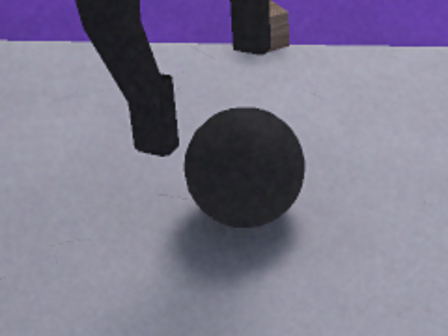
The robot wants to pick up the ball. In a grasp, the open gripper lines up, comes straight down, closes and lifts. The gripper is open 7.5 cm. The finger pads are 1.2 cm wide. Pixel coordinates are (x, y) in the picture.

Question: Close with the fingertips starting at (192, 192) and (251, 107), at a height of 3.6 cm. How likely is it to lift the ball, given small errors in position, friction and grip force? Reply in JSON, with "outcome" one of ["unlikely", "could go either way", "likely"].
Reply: {"outcome": "could go either way"}
